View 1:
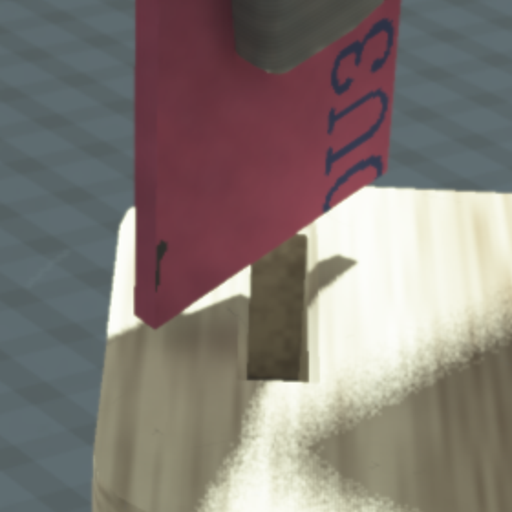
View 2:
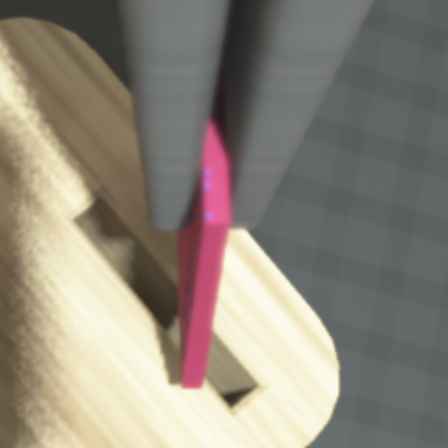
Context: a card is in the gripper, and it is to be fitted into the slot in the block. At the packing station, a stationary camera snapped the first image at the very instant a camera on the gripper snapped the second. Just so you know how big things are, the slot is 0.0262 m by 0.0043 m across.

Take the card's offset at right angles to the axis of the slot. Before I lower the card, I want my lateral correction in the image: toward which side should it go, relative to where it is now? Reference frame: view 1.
The right.

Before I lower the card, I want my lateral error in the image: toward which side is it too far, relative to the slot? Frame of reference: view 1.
The left.

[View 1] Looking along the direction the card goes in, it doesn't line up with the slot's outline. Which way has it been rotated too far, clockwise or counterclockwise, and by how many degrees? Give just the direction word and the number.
clockwise 42

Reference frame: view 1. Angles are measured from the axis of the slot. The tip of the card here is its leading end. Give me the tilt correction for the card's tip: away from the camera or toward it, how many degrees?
Toward the camera, 18°

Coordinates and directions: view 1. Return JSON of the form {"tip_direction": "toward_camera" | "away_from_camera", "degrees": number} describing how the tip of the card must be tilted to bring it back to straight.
{"tip_direction": "toward_camera", "degrees": 18}

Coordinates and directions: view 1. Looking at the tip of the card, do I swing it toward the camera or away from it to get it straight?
Toward
